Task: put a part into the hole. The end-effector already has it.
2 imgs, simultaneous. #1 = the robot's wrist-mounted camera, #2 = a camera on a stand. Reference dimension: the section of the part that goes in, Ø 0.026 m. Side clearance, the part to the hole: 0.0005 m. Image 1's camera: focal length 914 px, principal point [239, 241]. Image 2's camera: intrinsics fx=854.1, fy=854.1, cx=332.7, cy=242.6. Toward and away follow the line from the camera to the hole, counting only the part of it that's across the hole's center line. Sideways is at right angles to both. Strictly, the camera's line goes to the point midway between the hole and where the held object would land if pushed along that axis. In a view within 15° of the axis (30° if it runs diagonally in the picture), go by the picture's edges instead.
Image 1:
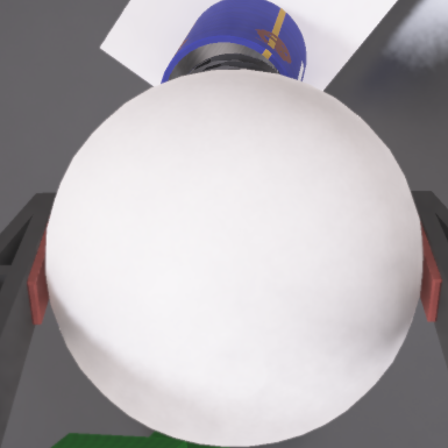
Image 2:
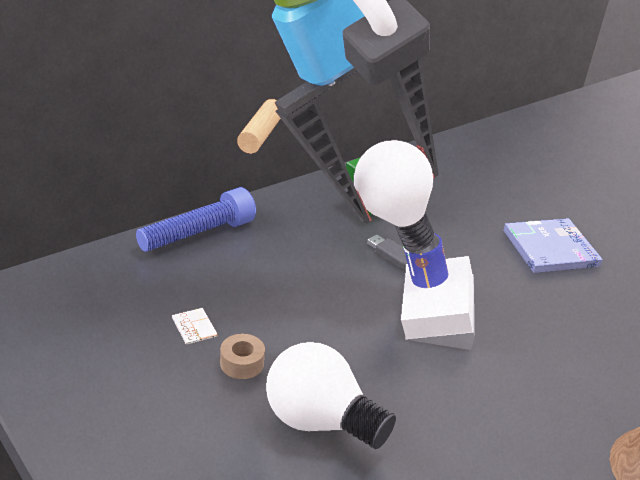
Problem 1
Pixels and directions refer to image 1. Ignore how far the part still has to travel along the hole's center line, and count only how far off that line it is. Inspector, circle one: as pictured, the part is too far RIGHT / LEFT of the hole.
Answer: Right
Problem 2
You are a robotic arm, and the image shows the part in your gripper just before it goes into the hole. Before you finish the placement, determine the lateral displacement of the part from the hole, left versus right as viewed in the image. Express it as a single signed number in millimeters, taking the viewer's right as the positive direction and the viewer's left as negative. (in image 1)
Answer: +1.8 mm
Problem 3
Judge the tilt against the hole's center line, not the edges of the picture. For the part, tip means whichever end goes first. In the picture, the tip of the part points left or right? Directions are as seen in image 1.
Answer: left
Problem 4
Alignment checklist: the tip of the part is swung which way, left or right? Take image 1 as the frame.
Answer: left
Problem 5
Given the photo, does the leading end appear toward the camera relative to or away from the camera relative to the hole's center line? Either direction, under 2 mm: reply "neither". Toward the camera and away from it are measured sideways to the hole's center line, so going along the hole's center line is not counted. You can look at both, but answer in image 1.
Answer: neither
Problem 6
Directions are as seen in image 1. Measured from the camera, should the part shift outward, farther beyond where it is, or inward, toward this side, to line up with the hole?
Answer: Outward
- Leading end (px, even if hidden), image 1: [233, 109]
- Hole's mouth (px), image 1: [226, 104]
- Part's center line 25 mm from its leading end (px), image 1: [233, 160]
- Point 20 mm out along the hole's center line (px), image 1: [211, 140]
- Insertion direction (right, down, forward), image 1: [0.14, -0.49, 0.86]
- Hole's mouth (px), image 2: [422, 243]
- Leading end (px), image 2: [419, 241]
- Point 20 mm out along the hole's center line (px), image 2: [417, 221]
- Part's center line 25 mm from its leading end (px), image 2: [408, 216]
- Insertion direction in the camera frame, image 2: [0.25, 0.81, 0.54]
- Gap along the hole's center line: 3.2 mm
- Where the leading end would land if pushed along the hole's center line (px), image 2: [420, 244]
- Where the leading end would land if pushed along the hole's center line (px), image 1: [235, 103]
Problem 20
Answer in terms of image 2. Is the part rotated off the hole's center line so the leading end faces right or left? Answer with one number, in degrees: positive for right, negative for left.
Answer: 8
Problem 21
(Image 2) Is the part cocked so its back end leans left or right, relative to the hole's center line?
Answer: Left
